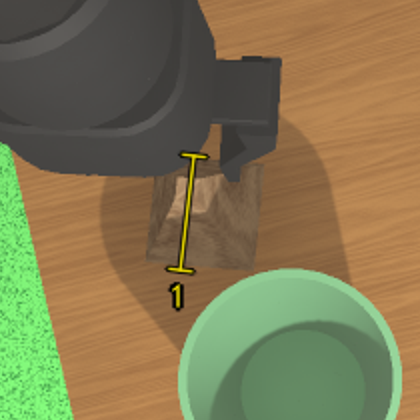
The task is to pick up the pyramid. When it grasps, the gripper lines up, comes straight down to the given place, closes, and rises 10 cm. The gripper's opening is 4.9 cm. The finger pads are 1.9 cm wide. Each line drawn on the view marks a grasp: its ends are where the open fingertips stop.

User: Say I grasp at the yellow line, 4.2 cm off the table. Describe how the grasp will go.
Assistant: It's held firmly, and lifts cleanly.
